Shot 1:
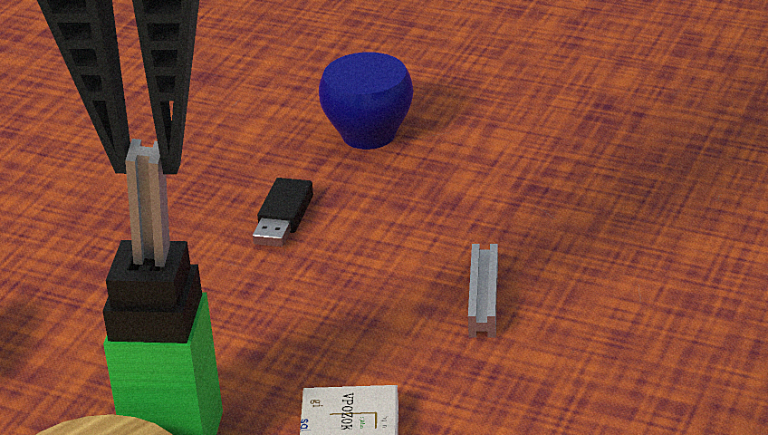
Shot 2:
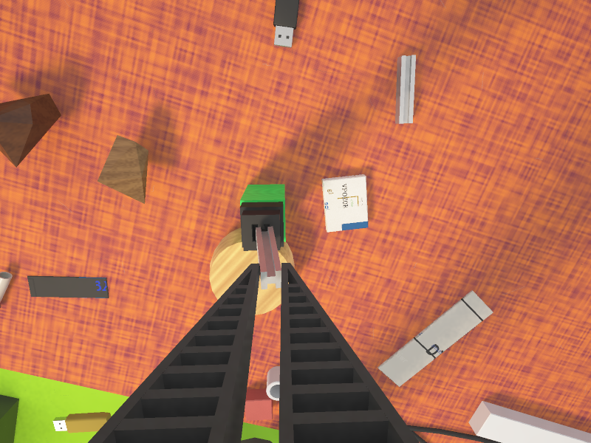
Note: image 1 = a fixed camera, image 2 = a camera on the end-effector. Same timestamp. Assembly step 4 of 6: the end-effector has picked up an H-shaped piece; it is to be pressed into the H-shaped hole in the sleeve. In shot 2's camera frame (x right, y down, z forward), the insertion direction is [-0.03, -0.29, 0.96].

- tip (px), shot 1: [151, 254]
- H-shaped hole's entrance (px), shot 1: [146, 260]
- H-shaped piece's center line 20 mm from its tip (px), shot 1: [148, 209]
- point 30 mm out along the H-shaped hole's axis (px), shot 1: [134, 181]
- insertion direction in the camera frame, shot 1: [0.05, 0.82, 0.57]
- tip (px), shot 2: [264, 234]
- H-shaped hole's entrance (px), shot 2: [261, 233]
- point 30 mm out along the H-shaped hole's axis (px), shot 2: [257, 252]
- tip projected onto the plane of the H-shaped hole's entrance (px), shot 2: [264, 233]
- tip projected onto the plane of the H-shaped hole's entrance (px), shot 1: [152, 260]
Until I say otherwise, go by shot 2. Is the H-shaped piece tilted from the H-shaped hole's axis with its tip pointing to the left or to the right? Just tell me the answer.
left
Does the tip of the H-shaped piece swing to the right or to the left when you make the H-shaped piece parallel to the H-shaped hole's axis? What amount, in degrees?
8 deg right
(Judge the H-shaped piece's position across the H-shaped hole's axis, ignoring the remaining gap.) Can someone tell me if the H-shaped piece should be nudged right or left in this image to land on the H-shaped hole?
It should be nudged left.
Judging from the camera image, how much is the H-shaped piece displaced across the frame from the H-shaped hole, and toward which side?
1.9 mm toward the right
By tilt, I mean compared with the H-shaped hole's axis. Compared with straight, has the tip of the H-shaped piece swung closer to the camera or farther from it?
closer
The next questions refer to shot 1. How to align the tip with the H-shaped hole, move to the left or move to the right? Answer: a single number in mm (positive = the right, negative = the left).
-1.8
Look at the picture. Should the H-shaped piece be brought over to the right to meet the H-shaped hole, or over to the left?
left
